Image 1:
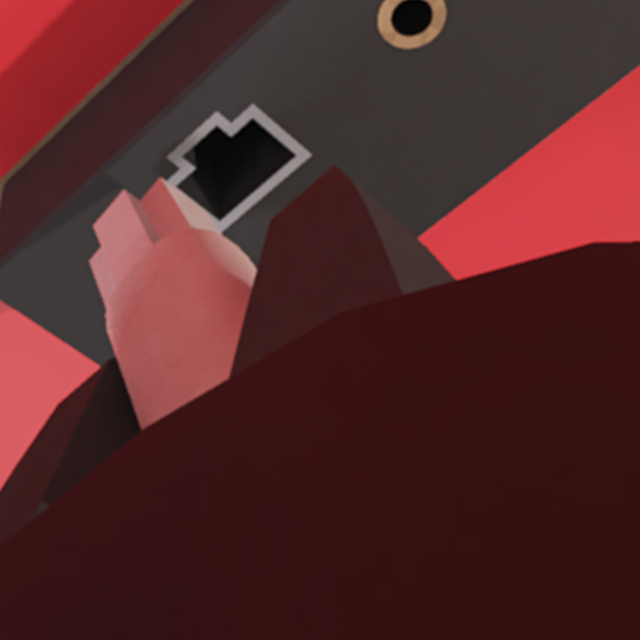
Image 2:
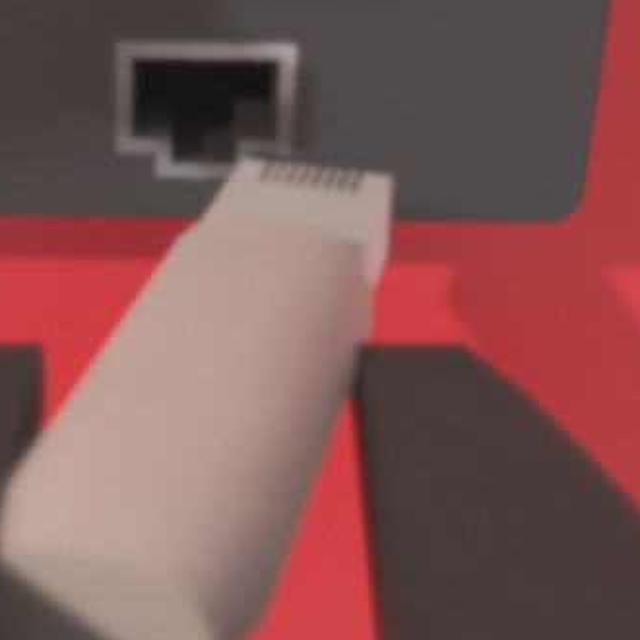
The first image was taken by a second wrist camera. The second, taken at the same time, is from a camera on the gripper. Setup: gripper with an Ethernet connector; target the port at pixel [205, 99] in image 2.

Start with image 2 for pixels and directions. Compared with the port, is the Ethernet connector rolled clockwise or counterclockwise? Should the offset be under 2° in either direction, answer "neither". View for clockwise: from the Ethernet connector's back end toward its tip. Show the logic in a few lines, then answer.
Across its tip, its midline runs from (243, 196) to (389, 214)
Matched to the port, that would run from (243, 195) to (389, 215)
So it's rolled about 1° counterclockwise
So: neither
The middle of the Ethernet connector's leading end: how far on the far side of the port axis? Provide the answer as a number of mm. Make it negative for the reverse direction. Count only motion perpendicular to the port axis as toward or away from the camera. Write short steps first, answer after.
Image 2: tip at (315, 205), port at (205, 99)
Image 1: tip at (147, 235), port at (235, 170)
Let g be the gap along the axis, d the offset away from image 2's camera, and s the offset to the right in image 2
s ≈ 7.8 mm
In image 2 it looks 8.4 mm out along the axis: 0.35 g + 0.93 d - 0.09 s = 8.4
In image 1 it looks 5.3 mm out along the axis: 0.54 g - 0.6 d + 0.59 s = 5.3
Solving: g = 8.6 mm, d = 6.6 mm
So: 6.6
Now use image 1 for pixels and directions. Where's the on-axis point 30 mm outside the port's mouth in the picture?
(263, 353)
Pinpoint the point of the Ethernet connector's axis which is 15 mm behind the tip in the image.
(179, 298)
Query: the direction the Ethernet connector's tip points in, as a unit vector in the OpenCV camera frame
[-0.25, -0.33, 0.91]
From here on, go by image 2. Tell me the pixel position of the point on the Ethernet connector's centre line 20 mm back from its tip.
(251, 329)
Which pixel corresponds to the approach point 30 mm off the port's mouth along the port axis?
(207, 268)
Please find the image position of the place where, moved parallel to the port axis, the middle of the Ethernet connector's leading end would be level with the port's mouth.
(307, 162)
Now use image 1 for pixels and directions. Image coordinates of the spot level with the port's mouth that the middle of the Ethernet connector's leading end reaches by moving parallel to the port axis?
(146, 190)
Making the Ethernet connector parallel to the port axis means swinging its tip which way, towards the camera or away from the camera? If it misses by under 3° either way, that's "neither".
Towards
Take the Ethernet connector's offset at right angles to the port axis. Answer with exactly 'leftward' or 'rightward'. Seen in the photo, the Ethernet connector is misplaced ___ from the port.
leftward
